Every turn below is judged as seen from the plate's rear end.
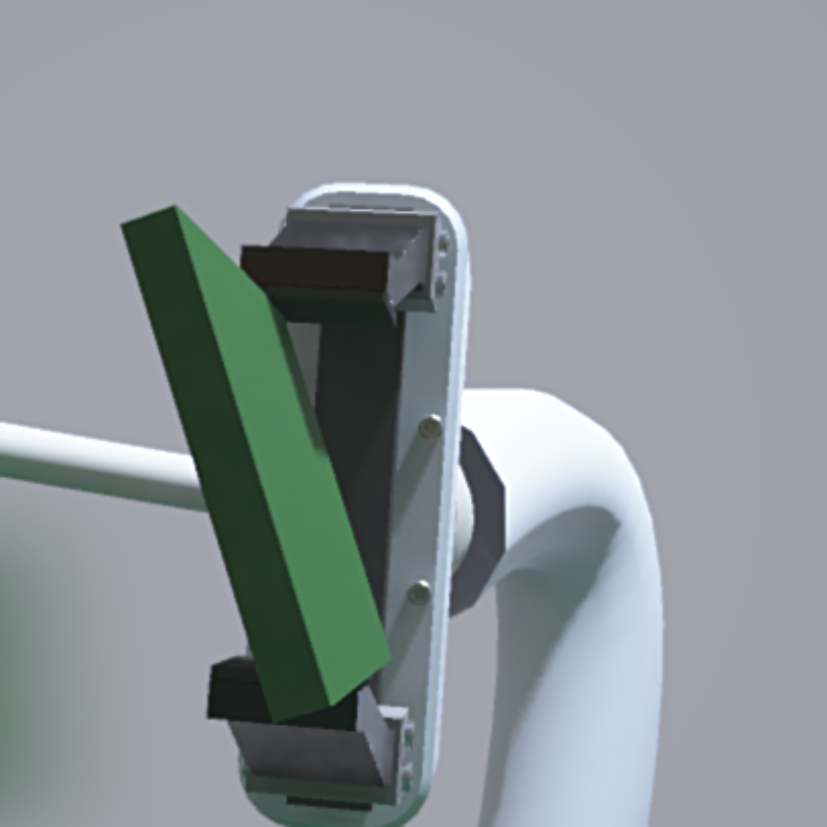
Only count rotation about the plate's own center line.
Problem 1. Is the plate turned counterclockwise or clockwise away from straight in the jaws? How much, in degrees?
clockwise, 22°
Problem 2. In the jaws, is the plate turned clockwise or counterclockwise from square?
clockwise
